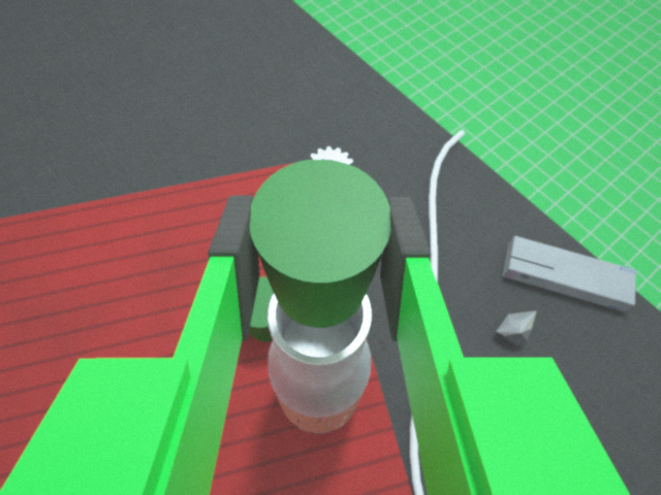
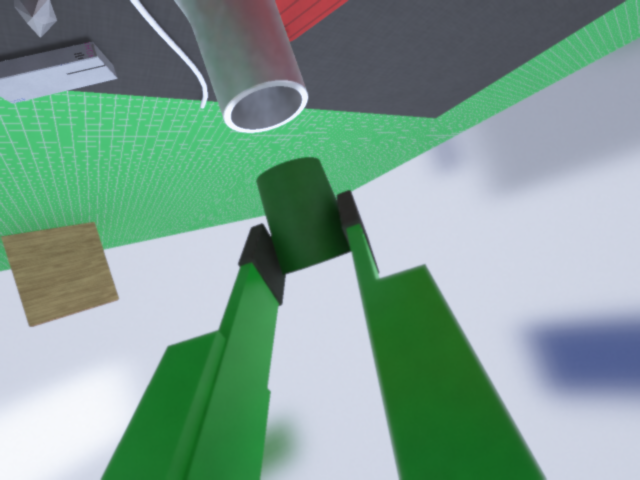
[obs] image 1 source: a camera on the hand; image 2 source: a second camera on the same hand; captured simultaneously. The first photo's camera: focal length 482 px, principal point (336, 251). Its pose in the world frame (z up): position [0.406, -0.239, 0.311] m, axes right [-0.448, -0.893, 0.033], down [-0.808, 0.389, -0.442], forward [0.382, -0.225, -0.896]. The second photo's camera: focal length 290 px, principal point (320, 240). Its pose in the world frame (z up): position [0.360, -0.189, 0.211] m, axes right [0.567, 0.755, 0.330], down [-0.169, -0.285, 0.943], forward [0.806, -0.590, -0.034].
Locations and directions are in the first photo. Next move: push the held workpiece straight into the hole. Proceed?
Yes. It's lined up and straight, so slide it straight in.
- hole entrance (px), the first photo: (319, 312)
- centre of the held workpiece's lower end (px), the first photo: (320, 283)
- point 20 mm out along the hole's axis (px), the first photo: (319, 292)
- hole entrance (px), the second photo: (267, 110)
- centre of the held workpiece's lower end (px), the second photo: (288, 172)
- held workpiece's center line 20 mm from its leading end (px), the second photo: (304, 216)
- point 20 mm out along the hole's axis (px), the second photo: (282, 153)
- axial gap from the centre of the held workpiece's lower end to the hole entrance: 28.3 mm
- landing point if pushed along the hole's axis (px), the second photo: (266, 110)
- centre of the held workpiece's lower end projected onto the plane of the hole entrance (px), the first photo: (320, 313)
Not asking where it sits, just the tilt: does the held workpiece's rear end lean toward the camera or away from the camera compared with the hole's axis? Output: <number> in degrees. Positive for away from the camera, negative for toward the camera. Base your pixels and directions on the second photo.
0
